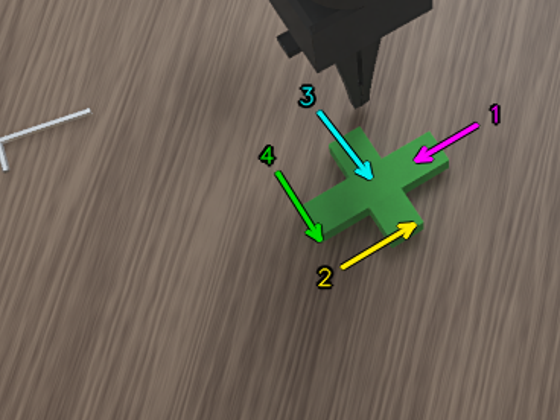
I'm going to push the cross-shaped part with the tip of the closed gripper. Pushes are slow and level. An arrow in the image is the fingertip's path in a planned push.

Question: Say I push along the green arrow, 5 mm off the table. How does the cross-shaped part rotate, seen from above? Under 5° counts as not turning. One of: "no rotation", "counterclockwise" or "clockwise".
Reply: counterclockwise
